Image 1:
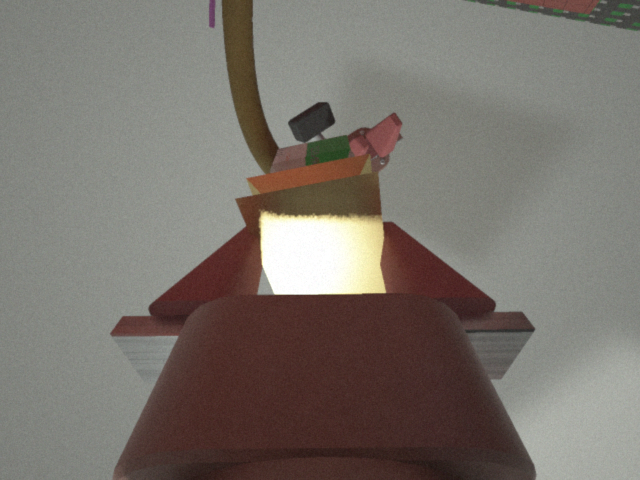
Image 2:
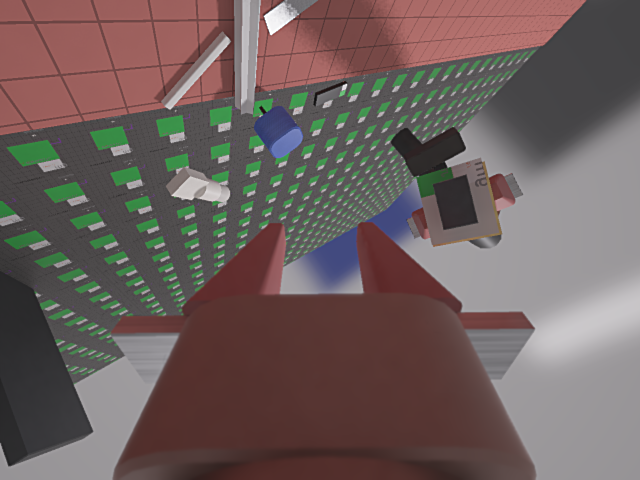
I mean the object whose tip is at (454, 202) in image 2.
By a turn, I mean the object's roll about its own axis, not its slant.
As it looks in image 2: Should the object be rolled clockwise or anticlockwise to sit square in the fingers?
anticlockwise
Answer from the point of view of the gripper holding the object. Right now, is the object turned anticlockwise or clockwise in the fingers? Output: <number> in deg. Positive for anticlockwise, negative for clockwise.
+11
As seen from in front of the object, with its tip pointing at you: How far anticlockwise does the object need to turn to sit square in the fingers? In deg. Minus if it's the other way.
+11
